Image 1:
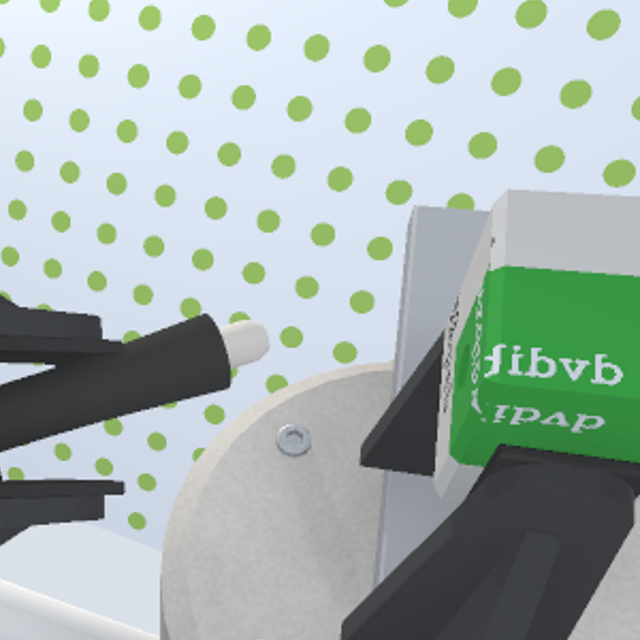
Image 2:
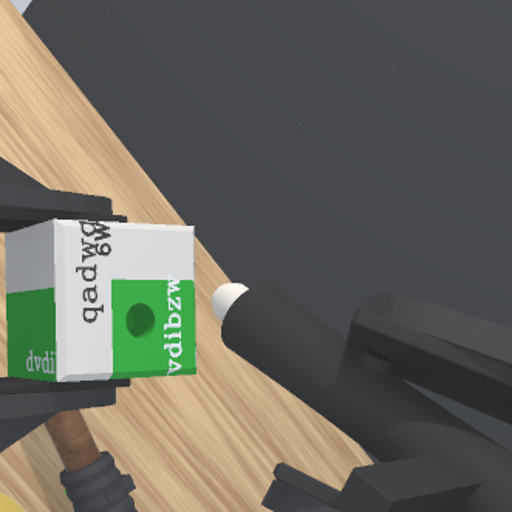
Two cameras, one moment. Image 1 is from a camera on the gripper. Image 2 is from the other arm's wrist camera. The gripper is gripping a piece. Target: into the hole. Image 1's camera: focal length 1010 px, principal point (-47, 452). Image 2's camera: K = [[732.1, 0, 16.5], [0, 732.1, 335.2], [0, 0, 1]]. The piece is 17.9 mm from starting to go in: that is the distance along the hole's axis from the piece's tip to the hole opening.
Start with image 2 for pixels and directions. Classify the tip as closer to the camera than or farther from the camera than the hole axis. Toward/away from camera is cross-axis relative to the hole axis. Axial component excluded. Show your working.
Image 2: tip at (223, 296), hole at (140, 320)
Image 1: tip at (263, 336), hole at (463, 368)
Let g be the gap along the axis, d the offset away from image 2's camera, and s the offset downward in image 2
s ≈ -2.4 mm
In image 2 it looks 8.8 mm out along the axis: 0.56 g + 0.83 d + 0.02 s = 8.8
In image 1 it looks 18.1 mm out along the axis: 0.99 g - 0.12 d - 0.09 s = 18.1
Solving: g = 17.9 mm, d = -1.4 mm
Answer: Closer

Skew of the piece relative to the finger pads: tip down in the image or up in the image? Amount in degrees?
16 degrees up

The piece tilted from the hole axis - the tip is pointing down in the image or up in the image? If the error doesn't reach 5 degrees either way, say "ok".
Up

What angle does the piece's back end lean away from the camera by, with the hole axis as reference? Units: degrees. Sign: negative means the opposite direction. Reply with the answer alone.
1
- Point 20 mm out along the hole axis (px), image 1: (238, 344)
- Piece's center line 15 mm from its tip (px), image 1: (118, 381)
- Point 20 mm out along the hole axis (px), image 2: (248, 317)
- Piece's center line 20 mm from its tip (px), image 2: (367, 402)
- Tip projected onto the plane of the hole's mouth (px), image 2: (129, 302)
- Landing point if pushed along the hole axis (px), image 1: (460, 357)

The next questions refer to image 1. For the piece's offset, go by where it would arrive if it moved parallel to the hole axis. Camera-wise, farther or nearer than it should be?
Farther

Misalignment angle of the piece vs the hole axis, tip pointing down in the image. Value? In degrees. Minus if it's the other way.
-23

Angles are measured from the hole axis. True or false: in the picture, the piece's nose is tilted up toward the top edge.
True
